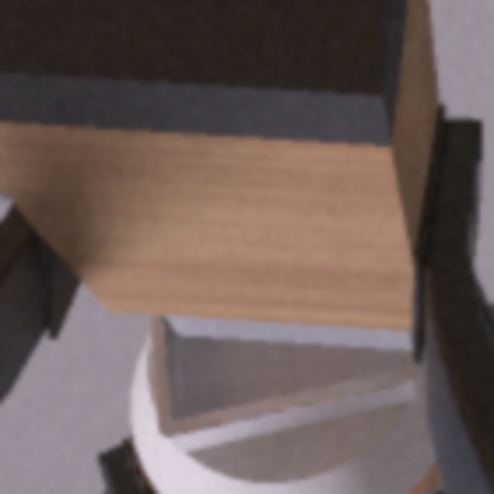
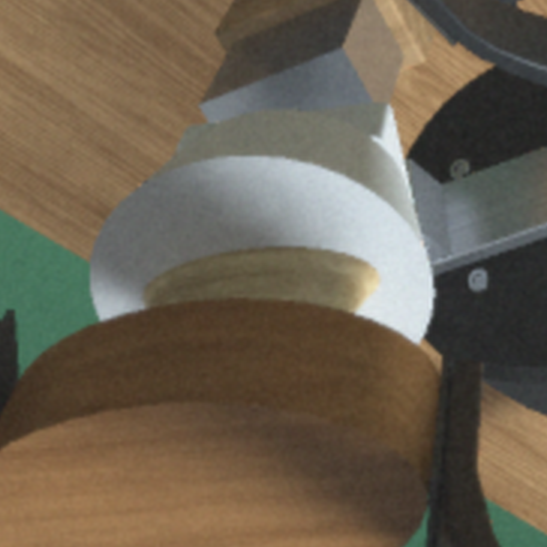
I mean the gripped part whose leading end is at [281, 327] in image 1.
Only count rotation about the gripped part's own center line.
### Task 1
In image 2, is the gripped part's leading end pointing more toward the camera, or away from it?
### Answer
away

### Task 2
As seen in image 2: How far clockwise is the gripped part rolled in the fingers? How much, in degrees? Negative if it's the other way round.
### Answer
-14
